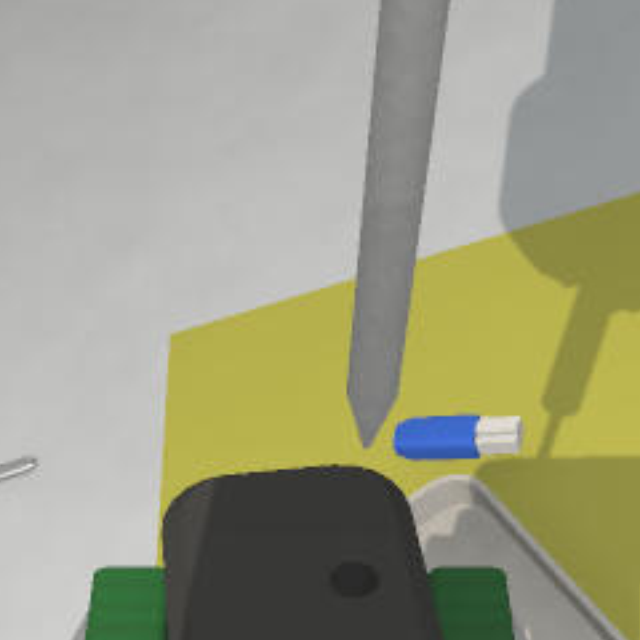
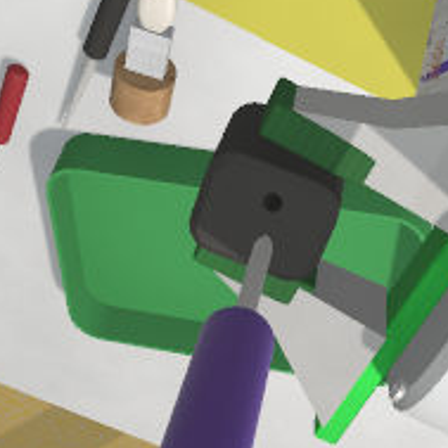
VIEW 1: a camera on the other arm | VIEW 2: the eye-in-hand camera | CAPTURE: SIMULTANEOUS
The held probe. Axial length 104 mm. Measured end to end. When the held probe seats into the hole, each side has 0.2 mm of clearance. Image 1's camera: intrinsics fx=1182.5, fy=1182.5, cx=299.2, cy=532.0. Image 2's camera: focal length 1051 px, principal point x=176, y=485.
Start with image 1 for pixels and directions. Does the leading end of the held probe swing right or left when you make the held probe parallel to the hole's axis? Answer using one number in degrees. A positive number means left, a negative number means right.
-2

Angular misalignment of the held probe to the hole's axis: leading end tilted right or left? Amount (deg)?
left, 2°

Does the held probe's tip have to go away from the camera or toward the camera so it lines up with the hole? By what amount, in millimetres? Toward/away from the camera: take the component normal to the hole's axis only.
away, 0.7 mm

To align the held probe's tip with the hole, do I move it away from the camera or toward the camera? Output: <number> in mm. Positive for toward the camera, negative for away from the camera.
-0.7
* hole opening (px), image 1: x=353, y=576
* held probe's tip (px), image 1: x=366, y=446
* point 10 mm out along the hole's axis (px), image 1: x=358, y=490
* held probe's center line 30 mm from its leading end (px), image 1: x=413, y=15
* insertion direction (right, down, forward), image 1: [0.00, 0.65, 0.76]
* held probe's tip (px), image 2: x=266, y=235
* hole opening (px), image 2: x=271, y=203
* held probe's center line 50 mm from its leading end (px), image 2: x=229, y=368
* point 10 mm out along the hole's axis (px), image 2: x=265, y=224
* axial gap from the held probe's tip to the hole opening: 15.3 mm
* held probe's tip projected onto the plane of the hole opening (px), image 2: x=276, y=203
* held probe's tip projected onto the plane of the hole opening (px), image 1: x=358, y=583
